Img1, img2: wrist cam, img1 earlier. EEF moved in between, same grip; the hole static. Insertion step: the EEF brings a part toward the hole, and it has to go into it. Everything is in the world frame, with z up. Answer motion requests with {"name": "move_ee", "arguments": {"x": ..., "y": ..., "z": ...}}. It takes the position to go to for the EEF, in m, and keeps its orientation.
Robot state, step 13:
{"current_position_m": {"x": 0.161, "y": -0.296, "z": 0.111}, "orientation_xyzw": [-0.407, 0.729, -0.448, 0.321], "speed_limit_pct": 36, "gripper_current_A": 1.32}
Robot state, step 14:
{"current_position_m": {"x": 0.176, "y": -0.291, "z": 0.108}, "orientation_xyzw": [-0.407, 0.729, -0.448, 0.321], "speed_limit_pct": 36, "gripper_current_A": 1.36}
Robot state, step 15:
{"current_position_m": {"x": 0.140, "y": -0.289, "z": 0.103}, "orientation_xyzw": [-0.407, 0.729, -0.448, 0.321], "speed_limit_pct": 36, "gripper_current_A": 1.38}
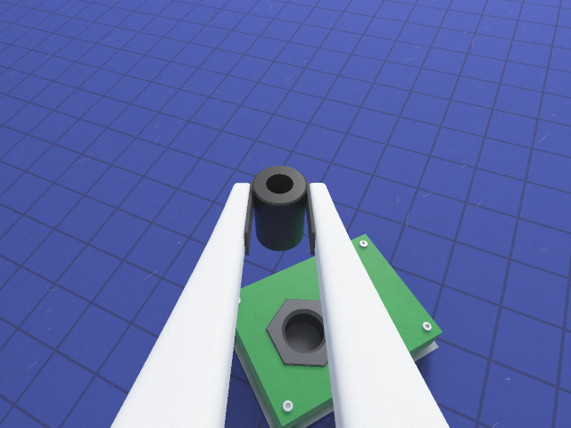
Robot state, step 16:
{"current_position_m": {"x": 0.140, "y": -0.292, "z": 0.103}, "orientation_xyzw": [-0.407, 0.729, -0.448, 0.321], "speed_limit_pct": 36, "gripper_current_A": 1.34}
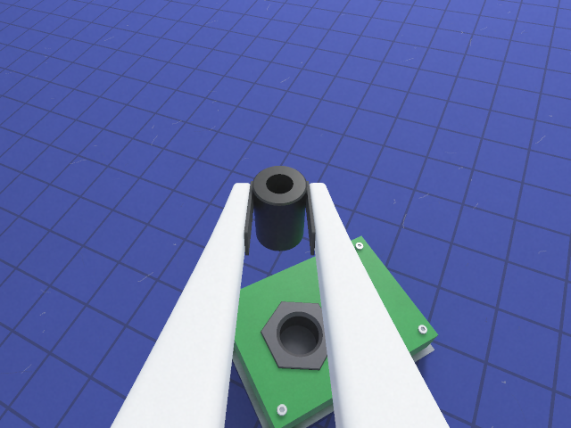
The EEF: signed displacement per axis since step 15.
{"x": 0.000, "y": -0.003, "z": 0.000}
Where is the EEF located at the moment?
{"x": 0.140, "y": -0.292, "z": 0.103}
